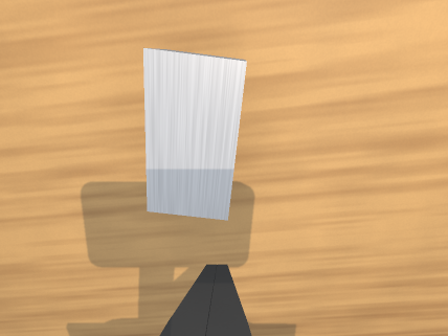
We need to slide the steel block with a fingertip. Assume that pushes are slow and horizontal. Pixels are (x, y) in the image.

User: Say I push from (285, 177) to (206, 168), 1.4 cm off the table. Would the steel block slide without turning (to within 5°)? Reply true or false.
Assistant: false
